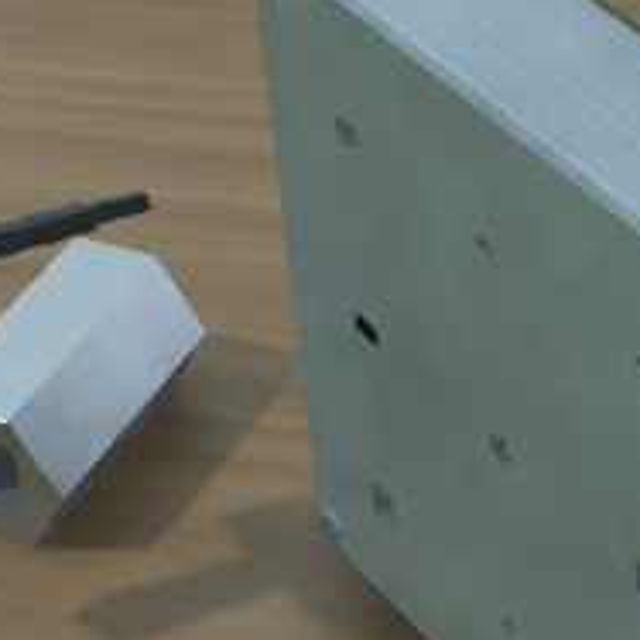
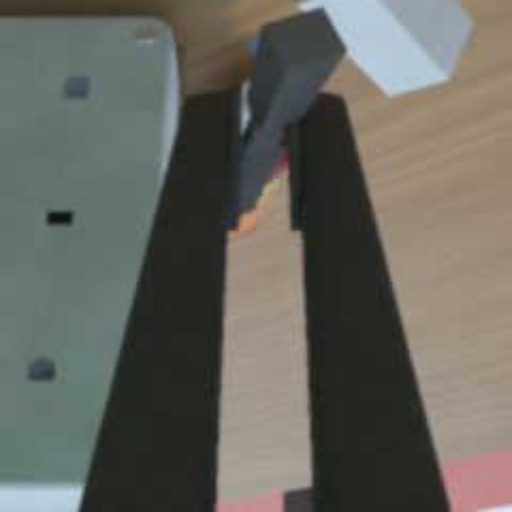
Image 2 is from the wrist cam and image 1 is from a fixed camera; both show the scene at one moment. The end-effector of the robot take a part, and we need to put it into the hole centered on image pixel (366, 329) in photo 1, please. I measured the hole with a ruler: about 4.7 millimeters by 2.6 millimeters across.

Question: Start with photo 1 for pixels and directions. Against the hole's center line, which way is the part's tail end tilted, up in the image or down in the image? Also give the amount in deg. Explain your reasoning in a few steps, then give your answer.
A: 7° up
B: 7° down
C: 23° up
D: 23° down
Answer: Tip at (145, 199)
10 mm back along its center line: (66, 221)
If it were straight, that would be at (72, 230)
The difference has a component of 11.0 px up in the image
At about 8.49 px/mm, that's 11.0 / 8.49 = 1.3 mm
Its tail end leans asin(1.3 / 10) = 7° that way, so its tip points down in the image
Final answer: A

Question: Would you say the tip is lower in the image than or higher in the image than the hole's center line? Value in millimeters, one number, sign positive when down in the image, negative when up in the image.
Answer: -24.3

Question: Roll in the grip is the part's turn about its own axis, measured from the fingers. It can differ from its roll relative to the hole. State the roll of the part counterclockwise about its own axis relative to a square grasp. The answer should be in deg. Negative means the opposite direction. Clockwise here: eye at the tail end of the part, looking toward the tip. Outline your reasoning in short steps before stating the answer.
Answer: Across its tip, its midline runs from (143, 191) to (148, 208)
Square in the fingers, that would run from (144, 192) to (147, 206)
So it's rolled about 26° counterclockwise
Final answer: +26

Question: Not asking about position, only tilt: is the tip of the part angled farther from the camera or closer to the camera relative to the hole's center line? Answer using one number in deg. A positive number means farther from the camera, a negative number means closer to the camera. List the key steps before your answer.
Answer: If it were straight, the part would be seen about 71° from end-on
It's seen about 80° from end-on
Its tail end leans 80 - 71 = 9° farther from the camera, so its tip points closer to the camera
Final answer: -9

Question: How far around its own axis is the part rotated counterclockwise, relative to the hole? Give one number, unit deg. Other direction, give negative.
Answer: +26

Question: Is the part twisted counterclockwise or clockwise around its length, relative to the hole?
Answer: counterclockwise

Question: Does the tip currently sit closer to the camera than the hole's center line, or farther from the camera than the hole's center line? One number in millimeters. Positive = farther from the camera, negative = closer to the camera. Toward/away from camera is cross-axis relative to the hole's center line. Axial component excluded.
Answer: +19.2

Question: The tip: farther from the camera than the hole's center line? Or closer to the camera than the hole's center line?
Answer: farther

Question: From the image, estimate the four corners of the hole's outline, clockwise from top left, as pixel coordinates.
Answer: (354, 311), (376, 330), (378, 348), (356, 328)

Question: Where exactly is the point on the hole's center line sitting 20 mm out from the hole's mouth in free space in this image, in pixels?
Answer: (218, 397)

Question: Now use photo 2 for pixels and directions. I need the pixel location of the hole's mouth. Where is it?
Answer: (59, 218)

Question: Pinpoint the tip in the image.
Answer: (222, 227)

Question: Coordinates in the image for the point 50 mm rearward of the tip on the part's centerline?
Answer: (284, 85)

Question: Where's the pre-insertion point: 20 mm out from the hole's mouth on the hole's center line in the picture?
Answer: (42, 169)

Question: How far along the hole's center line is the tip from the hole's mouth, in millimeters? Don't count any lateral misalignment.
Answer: 11.6 mm

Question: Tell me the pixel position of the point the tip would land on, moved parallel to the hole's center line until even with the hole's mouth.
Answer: (224, 253)

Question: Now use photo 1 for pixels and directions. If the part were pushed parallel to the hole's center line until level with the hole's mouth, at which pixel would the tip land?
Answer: (229, 165)
